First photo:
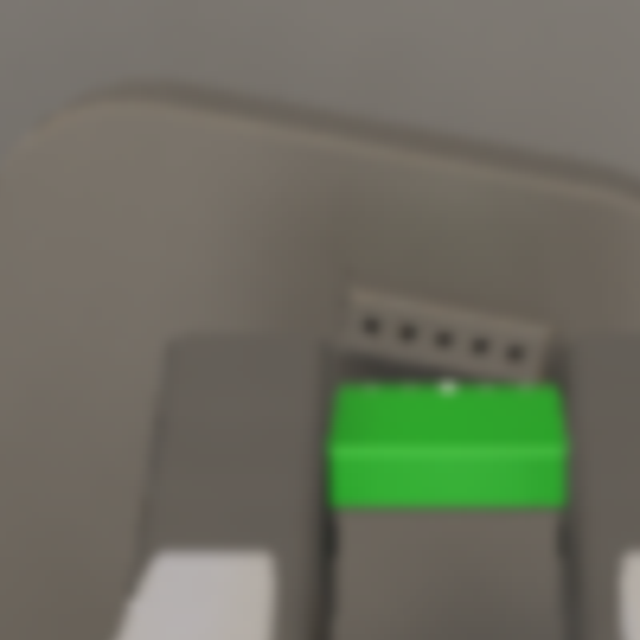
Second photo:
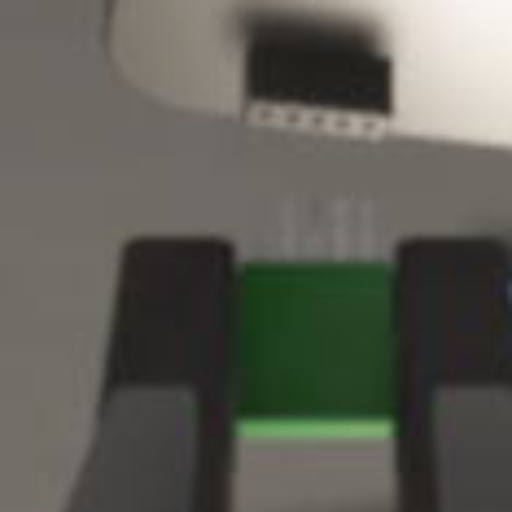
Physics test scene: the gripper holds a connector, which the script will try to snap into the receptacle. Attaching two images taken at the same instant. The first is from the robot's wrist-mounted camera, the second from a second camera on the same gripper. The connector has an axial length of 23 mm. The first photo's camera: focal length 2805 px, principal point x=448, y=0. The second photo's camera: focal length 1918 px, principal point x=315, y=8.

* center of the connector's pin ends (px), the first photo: x=448, y=390
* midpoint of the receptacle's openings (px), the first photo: x=443, y=341
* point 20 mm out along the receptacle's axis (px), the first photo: x=443, y=406
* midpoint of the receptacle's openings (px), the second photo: x=317, y=120
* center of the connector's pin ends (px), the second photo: x=315, y=202
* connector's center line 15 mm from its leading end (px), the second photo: x=315, y=345
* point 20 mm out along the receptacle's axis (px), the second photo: x=318, y=301
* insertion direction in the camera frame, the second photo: [0.00, -0.79, 0.61]
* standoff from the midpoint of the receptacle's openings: 10.1 mm
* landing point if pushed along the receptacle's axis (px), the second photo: x=315, y=113
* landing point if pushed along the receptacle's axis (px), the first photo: x=448, y=358
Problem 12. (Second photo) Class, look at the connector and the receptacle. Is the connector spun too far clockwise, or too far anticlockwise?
anticlockwise
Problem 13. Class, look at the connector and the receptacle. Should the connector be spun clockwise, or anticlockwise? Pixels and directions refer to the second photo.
clockwise
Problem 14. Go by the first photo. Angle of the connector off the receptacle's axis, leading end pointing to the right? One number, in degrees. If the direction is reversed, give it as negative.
0.0
